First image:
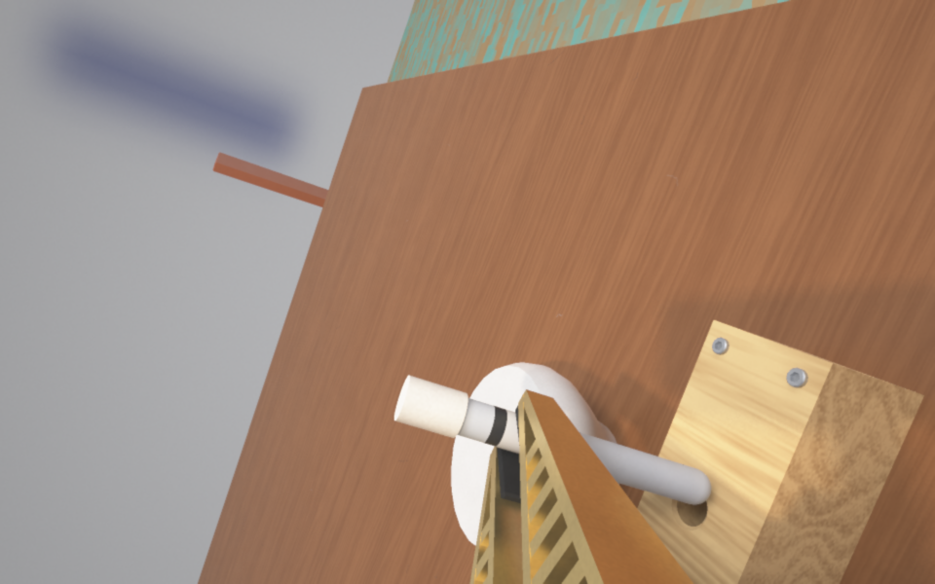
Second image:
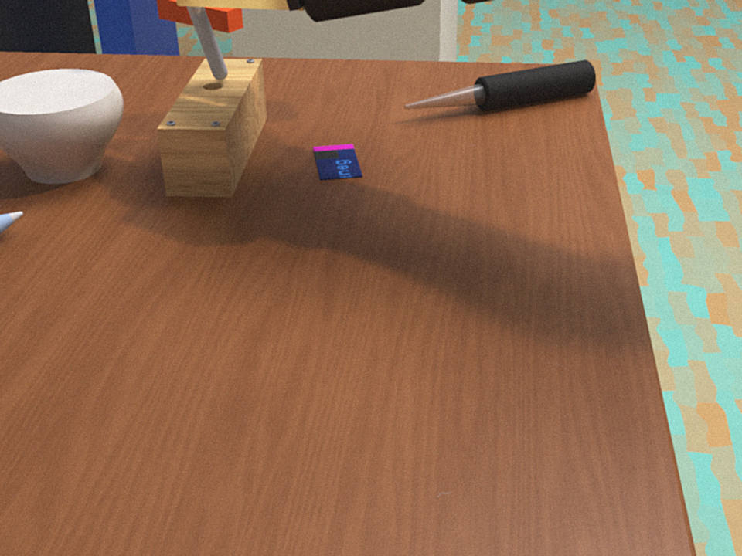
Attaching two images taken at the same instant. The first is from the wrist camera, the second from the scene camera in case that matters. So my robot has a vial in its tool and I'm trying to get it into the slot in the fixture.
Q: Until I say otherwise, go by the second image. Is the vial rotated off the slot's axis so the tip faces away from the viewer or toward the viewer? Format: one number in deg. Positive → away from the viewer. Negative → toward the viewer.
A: -4
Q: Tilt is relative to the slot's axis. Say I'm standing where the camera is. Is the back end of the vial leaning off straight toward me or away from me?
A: Away
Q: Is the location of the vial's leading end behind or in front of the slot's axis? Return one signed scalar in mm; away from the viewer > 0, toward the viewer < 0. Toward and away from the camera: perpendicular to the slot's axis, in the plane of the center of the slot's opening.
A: 5.2
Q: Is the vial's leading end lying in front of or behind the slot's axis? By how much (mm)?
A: 5.2 mm behind
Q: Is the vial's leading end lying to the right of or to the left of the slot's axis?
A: Right
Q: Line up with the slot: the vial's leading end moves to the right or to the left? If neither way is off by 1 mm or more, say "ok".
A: Left
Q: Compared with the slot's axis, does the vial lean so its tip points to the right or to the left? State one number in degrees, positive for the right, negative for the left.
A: 15
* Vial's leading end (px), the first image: (707, 490)
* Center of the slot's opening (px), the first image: (689, 506)
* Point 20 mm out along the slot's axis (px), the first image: (626, 496)
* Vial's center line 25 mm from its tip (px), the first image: (611, 461)
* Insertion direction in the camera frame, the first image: [0.87, 0.26, 0.43]
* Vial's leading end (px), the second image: (222, 79)
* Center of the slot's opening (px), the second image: (212, 86)
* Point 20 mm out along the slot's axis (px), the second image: (208, 49)
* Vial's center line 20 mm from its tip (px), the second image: (209, 43)
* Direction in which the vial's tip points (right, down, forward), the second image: [0.28, 0.84, 0.47]
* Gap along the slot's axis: 1.5 mm
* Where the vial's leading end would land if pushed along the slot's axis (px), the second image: (223, 82)
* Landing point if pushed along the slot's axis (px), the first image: (711, 491)
